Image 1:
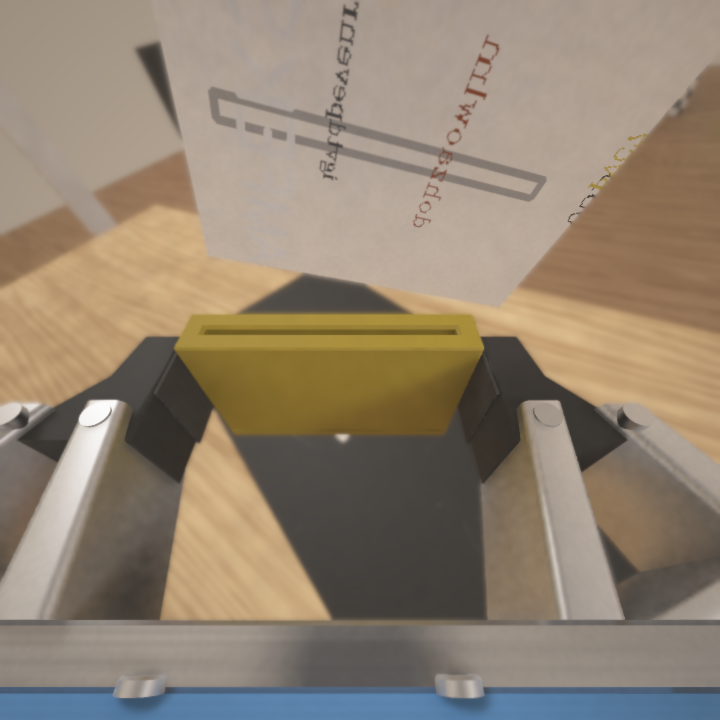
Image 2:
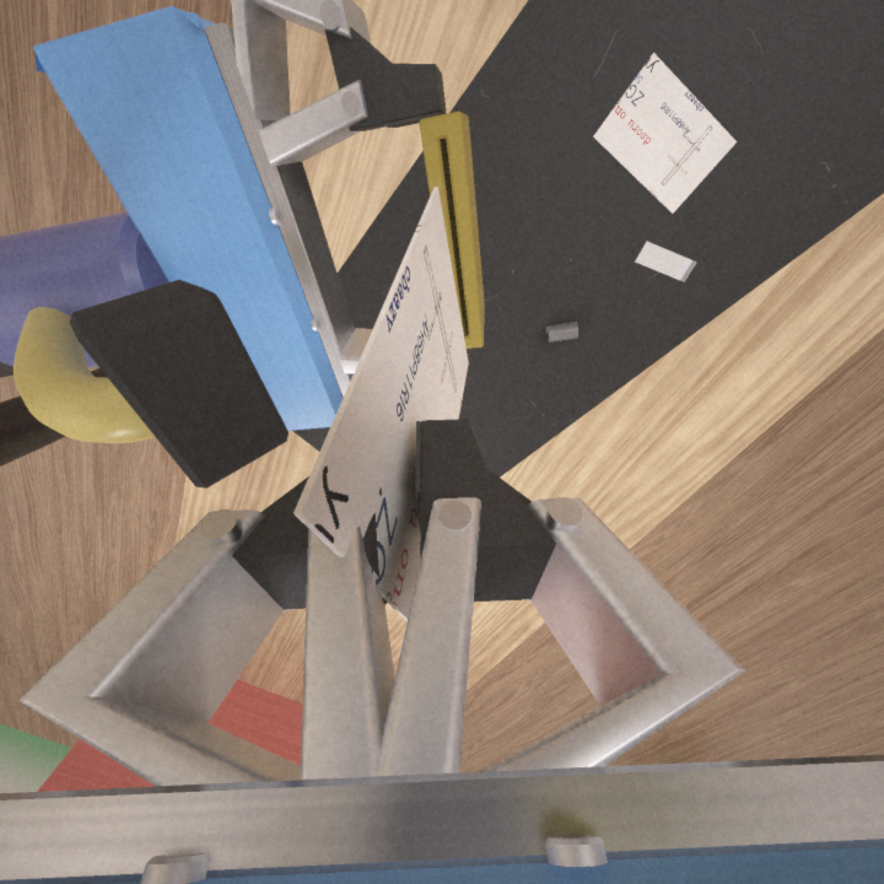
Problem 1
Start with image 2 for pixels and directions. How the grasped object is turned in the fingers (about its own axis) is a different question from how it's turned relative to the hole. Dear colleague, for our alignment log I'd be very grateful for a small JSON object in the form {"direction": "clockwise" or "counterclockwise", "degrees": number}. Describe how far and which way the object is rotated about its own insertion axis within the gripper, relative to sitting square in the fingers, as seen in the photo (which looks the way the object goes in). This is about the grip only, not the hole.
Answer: {"direction": "counterclockwise", "degrees": 10}
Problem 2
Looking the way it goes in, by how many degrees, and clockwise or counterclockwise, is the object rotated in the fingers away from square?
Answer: It's rotated 10° counterclockwise away from square.
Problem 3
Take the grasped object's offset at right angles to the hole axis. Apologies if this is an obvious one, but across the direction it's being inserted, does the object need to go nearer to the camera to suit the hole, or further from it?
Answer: nearer
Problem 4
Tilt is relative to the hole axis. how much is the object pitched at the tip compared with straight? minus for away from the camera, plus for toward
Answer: +14°
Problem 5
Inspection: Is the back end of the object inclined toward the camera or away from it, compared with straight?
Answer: The back end is inclined 14° away from the camera.
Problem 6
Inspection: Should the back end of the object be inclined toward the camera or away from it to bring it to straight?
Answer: The back end should be inclined 14° toward the camera.
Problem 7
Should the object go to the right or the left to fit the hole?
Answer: It should go to the left.
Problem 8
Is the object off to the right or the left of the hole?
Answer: It's off to the right.
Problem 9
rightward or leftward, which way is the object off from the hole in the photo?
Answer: rightward
